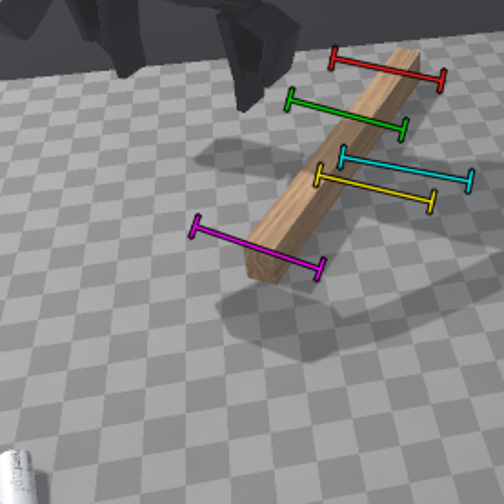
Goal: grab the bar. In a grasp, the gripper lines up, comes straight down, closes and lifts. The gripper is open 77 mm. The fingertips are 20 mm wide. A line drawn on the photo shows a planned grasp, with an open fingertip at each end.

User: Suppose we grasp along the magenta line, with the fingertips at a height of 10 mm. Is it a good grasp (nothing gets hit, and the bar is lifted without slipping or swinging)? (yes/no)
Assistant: yes
